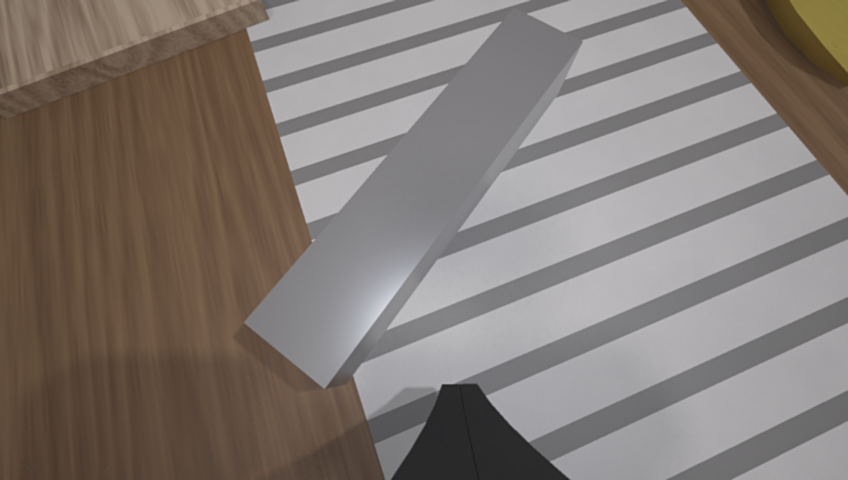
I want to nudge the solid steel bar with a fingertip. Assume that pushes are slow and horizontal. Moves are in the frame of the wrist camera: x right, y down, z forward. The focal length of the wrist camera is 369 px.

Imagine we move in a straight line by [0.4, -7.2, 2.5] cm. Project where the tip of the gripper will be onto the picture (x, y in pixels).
[462, 174]

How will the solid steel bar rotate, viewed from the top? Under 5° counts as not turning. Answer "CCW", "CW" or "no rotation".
no rotation

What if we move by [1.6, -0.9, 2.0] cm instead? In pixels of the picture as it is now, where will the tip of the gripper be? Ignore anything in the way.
[498, 347]

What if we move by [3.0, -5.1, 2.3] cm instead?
[533, 230]
